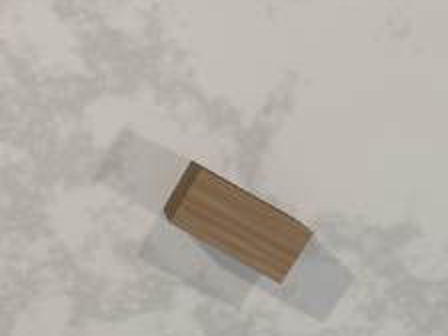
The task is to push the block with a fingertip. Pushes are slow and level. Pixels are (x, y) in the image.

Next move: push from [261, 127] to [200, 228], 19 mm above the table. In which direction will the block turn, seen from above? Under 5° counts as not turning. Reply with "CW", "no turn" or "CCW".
CCW
